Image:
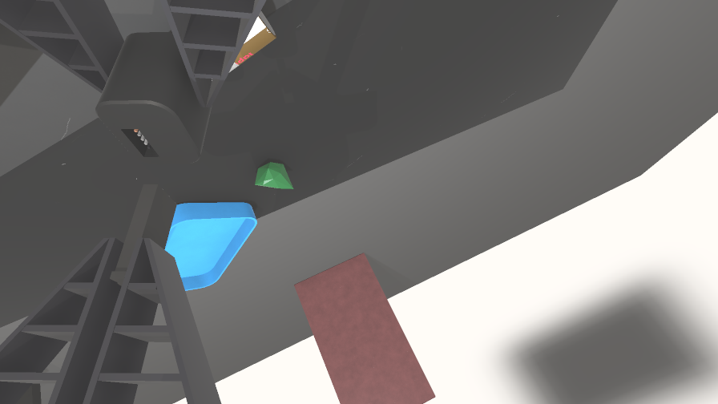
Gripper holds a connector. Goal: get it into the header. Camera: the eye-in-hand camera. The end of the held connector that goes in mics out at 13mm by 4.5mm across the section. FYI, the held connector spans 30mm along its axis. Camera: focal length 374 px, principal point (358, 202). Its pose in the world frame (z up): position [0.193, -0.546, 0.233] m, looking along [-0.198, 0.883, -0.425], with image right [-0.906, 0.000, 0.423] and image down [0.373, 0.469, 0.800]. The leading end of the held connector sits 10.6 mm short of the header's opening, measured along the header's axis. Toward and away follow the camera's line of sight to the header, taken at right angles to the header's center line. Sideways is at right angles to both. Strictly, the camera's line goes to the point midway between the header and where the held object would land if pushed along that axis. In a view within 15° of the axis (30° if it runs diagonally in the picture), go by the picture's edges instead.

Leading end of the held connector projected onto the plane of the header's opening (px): (168, 166)
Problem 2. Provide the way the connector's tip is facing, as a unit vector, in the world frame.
[-0.43, 0.01, -0.90]
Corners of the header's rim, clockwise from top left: (120, 129), (137, 128), (159, 156), (144, 157)
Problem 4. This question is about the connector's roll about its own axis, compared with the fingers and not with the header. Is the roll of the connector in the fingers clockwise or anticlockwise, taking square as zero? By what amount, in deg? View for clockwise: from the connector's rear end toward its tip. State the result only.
0°
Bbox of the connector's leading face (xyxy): [143, 183, 177, 203]
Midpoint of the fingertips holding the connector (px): (141, 248)
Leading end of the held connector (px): (161, 194)
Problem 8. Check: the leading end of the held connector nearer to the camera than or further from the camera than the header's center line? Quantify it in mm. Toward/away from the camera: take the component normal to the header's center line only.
Further, 8.7 mm
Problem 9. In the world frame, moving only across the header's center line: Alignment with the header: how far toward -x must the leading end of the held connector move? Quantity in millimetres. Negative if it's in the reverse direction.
-2.6
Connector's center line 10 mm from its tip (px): (152, 222)
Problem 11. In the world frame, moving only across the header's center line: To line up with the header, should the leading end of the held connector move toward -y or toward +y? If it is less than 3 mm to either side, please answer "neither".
-y
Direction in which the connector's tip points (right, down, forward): [0.01, -0.88, 0.48]
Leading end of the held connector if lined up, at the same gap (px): (131, 172)
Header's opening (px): (141, 143)
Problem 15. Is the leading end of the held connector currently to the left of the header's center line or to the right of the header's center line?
Right
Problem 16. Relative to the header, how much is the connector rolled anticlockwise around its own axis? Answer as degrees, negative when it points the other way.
1
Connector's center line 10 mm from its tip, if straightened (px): (153, 222)
